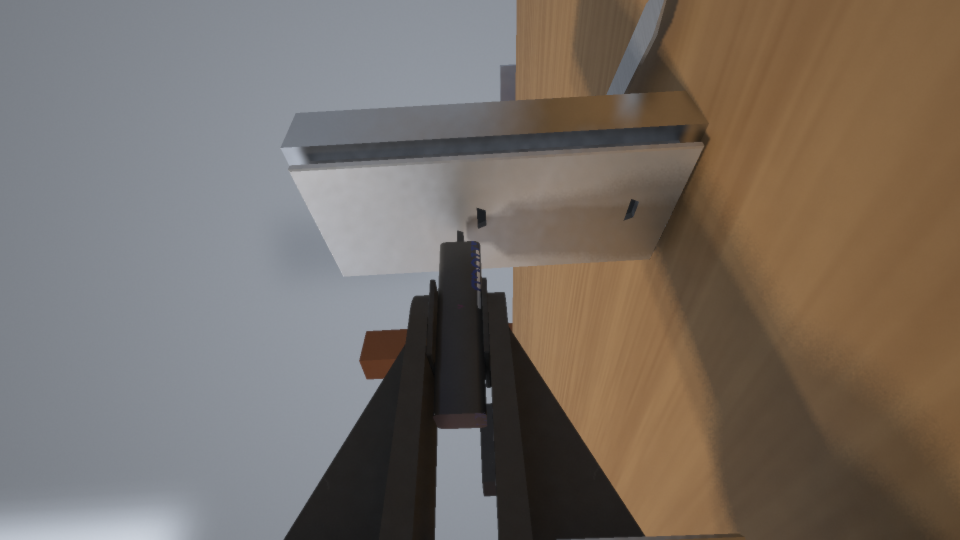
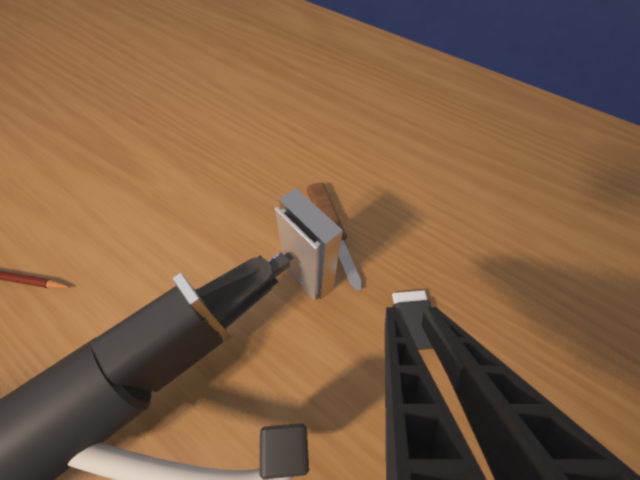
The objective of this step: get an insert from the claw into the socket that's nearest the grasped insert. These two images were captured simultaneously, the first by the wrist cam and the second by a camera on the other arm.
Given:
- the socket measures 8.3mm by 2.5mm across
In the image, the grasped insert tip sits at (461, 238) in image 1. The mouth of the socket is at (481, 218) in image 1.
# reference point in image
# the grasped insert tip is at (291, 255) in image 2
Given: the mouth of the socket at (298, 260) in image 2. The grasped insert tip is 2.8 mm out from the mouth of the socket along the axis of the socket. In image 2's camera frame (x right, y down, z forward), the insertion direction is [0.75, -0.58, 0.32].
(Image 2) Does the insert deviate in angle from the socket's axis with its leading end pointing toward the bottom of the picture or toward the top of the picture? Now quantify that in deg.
2° down

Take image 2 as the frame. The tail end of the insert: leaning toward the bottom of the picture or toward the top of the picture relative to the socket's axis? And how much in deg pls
2° up

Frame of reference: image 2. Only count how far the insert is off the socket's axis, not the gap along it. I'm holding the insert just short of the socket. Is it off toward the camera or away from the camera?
It's off toward the camera.

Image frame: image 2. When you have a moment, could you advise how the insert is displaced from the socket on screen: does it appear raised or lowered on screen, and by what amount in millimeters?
Raised, 6.5 mm

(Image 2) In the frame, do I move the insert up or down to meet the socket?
down
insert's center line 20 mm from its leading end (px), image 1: (461, 298)
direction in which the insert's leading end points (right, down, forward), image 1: [-0.03, -0.81, 0.58]
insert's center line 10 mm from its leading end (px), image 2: (281, 262)
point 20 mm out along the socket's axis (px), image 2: (278, 275)
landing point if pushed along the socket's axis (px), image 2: (294, 253)
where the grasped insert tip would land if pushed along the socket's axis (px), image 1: (461, 230)

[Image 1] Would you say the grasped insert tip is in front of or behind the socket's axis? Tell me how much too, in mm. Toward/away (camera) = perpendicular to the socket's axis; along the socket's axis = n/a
4.6 mm behind
